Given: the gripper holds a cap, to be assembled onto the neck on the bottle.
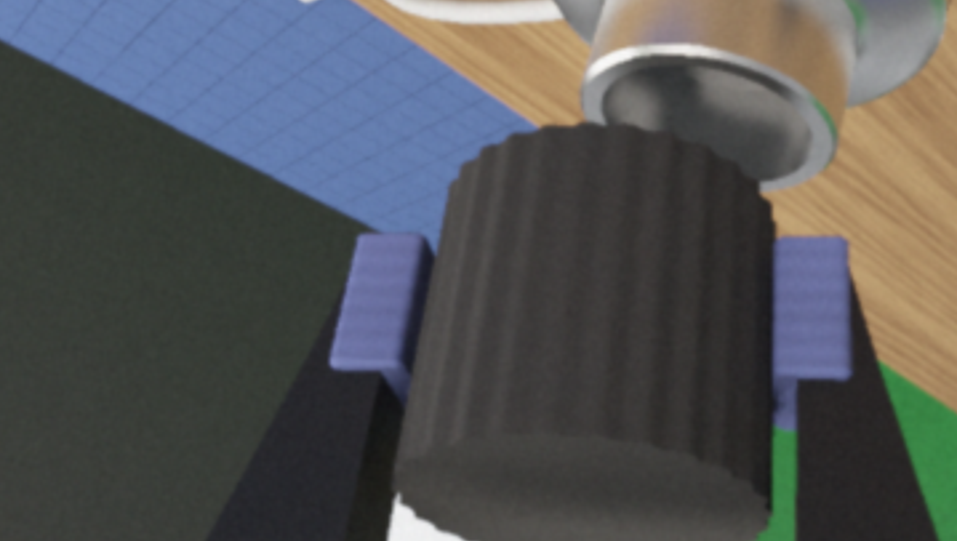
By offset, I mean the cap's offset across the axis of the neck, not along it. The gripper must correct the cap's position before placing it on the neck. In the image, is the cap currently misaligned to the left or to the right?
To the left
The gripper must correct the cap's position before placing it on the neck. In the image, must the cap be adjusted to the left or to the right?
To the right
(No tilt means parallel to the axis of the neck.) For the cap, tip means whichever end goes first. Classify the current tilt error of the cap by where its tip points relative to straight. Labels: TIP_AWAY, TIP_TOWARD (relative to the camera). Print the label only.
TIP_AWAY
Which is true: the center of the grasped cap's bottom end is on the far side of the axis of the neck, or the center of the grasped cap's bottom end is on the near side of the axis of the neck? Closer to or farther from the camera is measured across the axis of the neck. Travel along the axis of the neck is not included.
Far side
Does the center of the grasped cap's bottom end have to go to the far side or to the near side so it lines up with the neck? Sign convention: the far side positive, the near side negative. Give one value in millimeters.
-3
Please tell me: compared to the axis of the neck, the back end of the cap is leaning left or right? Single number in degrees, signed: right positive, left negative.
8
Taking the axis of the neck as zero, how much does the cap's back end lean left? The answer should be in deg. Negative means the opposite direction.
-8
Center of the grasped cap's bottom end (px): (611,224)
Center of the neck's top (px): (706,129)
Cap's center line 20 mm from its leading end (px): (593,397)
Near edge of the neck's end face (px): (727,61)
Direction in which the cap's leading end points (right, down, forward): [0.06, -0.85, 0.52]
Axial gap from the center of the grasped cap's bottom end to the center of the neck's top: 12 mm
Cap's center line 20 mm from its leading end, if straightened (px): (562,403)
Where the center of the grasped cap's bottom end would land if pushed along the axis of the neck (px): (638,126)
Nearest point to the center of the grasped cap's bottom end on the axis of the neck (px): (681,229)
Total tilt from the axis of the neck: 12°
